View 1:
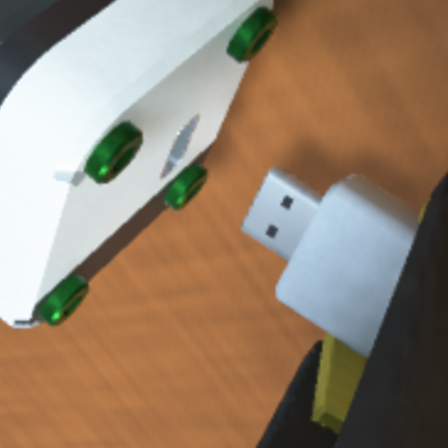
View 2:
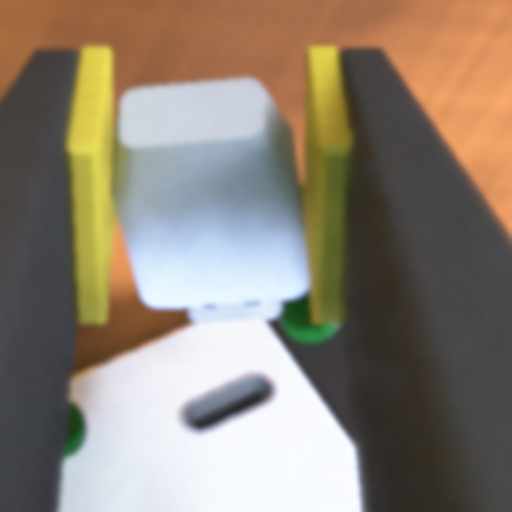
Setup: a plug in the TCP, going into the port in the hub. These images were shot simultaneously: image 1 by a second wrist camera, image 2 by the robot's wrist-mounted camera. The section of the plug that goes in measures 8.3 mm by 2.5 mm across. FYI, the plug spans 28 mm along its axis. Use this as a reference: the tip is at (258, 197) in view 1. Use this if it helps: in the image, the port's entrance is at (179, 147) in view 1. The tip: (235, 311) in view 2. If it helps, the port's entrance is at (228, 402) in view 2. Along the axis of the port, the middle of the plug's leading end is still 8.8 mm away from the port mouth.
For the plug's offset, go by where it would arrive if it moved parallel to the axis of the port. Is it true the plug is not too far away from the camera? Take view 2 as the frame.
No

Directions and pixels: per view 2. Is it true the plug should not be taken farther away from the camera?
Yes

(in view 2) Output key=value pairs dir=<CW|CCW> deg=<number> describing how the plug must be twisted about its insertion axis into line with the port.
dir=CCW deg=29

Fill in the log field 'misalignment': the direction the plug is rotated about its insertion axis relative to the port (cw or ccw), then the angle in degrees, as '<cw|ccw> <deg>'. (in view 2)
cw 29

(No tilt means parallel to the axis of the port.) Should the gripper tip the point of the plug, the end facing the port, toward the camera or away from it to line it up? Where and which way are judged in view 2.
Toward the camera

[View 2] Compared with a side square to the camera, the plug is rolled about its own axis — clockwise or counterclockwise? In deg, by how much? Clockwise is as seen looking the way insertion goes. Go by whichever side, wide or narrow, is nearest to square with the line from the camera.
10° clockwise

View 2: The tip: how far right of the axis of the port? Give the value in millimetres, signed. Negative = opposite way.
+1
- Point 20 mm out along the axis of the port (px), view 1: (334, 270)
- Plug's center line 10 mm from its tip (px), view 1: (337, 249)
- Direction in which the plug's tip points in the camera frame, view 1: [-0.83, -0.54, 0.14]
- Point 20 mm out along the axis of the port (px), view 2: (229, 266)
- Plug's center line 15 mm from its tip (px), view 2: (213, 213)
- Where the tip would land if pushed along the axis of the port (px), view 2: (234, 368)
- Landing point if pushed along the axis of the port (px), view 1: (191, 144)

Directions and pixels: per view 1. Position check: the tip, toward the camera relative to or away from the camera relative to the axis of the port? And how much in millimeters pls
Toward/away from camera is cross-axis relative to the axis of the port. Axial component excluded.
4 mm away

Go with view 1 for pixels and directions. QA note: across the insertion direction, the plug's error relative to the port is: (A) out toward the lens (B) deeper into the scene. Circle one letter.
B
